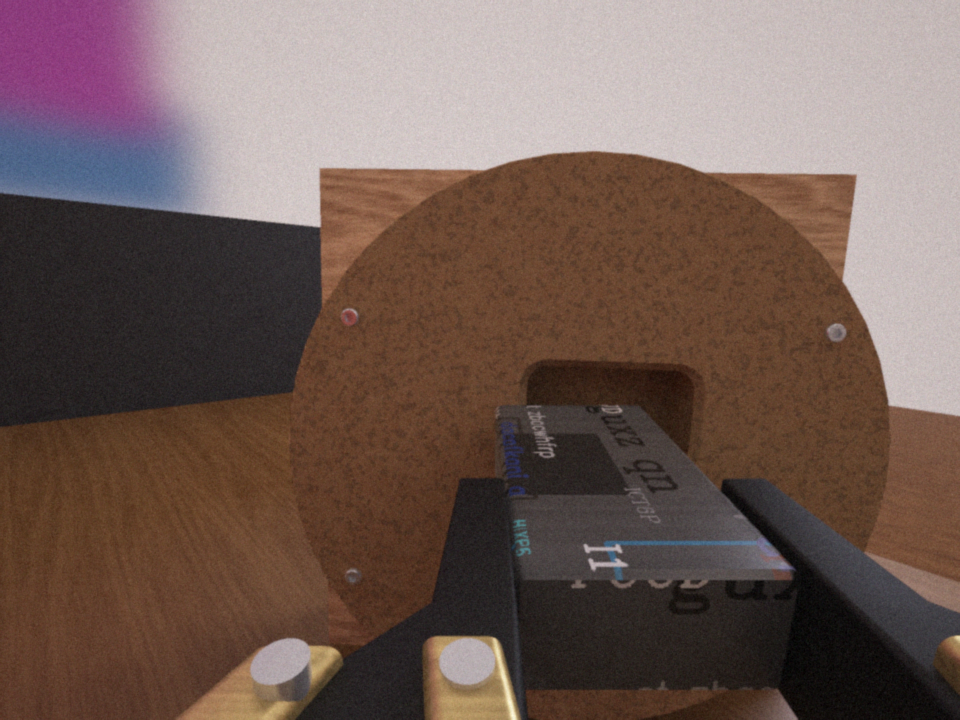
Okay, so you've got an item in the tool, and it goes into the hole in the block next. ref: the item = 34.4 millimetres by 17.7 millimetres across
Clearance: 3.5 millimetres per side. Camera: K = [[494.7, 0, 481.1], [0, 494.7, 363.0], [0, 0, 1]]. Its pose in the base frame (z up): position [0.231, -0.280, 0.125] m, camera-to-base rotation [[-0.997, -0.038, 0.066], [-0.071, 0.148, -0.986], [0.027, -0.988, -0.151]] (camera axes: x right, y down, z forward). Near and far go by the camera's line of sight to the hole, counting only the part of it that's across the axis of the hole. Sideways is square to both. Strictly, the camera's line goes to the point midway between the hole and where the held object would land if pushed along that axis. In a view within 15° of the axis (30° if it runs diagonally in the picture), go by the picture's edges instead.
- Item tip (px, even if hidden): (567, 439)
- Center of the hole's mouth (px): (609, 418)
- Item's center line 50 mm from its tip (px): (629, 580)
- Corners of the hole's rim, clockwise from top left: (528, 366), (699, 372), (690, 470), (524, 461)
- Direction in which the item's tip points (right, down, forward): [-0.01, -0.25, 0.97]
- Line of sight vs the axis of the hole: 18°
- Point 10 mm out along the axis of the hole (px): (617, 429)
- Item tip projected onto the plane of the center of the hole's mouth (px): (564, 431)
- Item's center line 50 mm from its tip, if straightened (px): (603, 547)
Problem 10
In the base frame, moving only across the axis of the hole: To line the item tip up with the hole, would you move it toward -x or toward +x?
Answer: -x
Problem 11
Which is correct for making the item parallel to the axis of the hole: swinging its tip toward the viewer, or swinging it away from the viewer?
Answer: Away
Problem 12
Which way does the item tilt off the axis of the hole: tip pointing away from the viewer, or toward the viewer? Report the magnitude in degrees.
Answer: Toward, 7°
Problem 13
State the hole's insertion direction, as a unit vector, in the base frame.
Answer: [0.00, -1.00, 0.00]
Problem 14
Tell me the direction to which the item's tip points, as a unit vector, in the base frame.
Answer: [0.08, -0.99, 0.10]
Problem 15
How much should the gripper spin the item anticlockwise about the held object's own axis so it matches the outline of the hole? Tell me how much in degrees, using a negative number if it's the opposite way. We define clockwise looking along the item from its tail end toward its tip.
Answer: -1
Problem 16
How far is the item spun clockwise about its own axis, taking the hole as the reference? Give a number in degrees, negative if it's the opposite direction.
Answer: -1
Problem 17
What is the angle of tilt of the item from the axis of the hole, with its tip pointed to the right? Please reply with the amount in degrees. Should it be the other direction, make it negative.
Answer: -1
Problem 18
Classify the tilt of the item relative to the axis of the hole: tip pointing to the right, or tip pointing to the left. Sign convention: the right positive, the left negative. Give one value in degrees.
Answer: -1
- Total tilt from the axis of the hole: 7°
